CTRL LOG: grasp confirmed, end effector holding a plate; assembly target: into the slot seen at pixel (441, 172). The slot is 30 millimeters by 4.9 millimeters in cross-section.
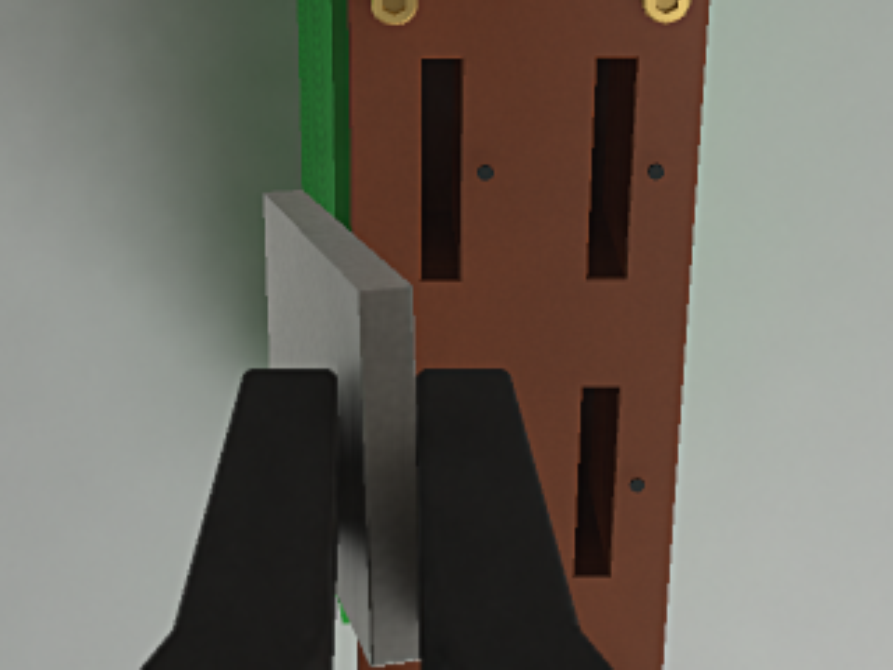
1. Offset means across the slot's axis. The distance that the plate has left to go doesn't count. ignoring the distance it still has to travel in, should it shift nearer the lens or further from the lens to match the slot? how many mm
nearer the lens, 7.1 mm

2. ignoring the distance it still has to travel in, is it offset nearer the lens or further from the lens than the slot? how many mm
further from the lens, 7.1 mm

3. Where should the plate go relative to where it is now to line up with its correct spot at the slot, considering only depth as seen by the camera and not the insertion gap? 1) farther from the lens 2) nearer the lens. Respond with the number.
2

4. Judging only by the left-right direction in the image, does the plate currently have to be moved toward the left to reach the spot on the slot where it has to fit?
No

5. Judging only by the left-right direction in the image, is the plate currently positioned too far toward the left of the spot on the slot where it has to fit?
Yes

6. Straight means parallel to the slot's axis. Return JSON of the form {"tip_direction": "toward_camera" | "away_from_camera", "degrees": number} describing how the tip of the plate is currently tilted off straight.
{"tip_direction": "away_from_camera", "degrees": 17}

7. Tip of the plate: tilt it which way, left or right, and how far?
13° to the right

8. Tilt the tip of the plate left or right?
Right
